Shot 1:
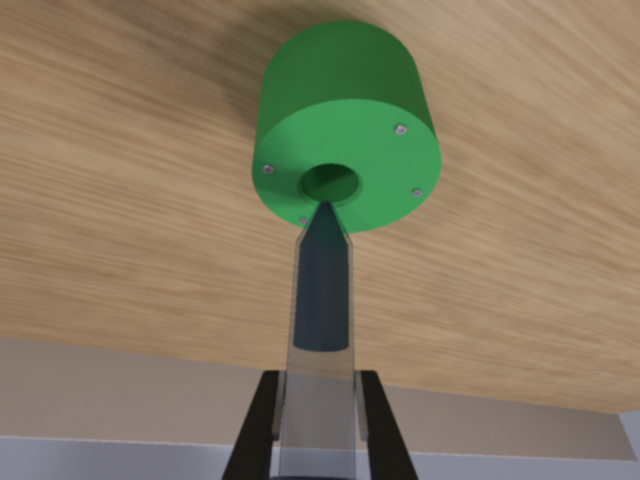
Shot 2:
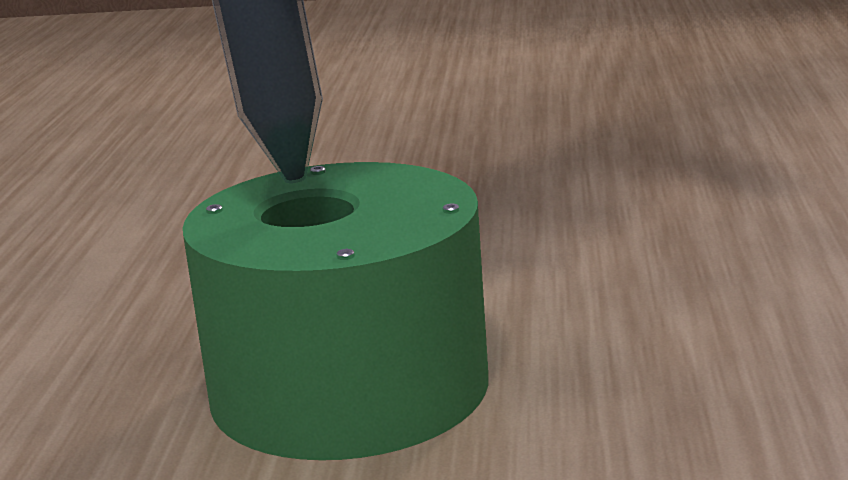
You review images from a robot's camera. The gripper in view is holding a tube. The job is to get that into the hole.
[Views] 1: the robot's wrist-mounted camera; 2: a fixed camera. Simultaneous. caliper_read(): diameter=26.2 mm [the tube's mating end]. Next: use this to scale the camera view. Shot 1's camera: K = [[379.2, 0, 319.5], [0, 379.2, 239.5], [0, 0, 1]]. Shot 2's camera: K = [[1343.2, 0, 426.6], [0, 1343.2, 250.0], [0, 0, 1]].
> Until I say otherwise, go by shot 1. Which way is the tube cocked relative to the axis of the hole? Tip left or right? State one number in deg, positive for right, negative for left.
3
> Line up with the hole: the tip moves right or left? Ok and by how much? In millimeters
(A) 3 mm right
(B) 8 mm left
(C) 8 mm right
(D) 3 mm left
A
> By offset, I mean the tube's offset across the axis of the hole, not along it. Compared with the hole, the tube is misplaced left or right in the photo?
Left
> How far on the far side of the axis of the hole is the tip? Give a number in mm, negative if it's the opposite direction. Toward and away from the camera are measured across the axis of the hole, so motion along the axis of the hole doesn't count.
2
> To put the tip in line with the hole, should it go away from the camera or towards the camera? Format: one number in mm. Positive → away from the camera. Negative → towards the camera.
-2
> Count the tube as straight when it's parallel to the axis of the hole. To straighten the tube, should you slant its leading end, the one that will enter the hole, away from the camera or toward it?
away
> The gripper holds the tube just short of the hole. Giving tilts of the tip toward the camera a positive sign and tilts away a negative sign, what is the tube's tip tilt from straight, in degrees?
+4°
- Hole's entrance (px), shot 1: (329,187)
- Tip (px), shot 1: (325,203)
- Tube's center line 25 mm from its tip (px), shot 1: (324,248)
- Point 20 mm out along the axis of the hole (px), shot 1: (331,219)
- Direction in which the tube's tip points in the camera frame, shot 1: [0.03, -0.87, 0.50]
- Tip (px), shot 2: (295,179)
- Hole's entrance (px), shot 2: (306,207)
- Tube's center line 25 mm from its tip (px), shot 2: (279,102)
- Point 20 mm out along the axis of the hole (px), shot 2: (299,146)
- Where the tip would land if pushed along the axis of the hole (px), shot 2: (298,206)
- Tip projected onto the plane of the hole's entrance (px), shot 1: (325,189)
